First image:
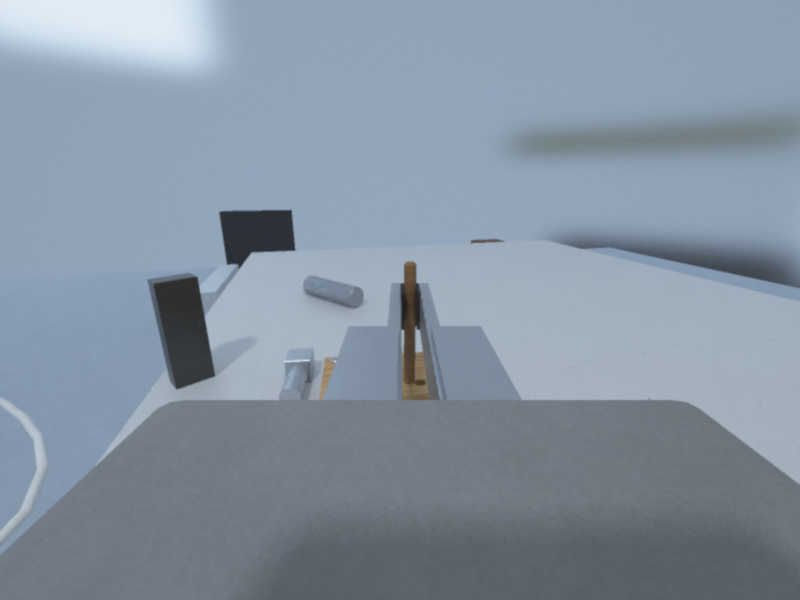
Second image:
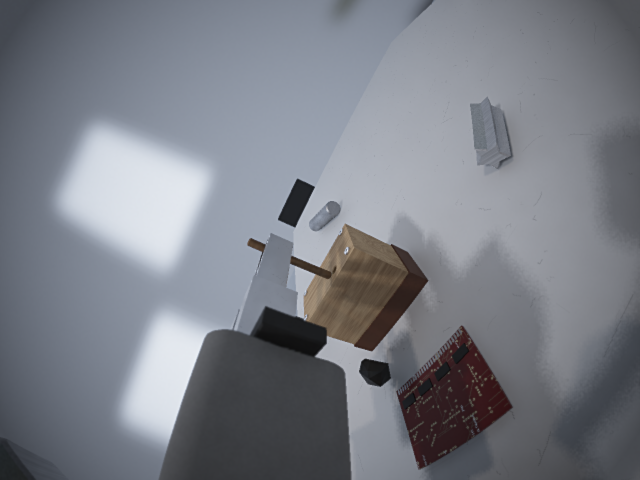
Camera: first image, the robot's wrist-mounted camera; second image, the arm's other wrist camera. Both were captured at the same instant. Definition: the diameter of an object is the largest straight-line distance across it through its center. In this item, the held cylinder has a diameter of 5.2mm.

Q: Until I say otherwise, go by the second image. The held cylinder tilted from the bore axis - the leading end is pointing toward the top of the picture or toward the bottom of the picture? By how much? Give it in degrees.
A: 0°
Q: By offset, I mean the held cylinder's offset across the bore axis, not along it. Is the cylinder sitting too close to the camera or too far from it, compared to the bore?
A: Too far
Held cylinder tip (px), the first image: (409, 382)
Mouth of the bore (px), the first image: (420, 381)
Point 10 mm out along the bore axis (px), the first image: (420, 362)
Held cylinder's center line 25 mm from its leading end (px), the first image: (409, 332)
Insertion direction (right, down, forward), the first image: [0.00, 0.95, 0.31]
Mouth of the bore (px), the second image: (334, 269)
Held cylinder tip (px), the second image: (330, 276)
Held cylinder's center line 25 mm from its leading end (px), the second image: (294, 261)
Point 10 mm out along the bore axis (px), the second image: (320, 263)
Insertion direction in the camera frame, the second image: [0.89, 0.40, 0.23]
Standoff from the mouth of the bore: 0.1 mm
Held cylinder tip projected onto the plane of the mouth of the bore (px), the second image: (330, 276)
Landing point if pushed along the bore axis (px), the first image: (409, 382)
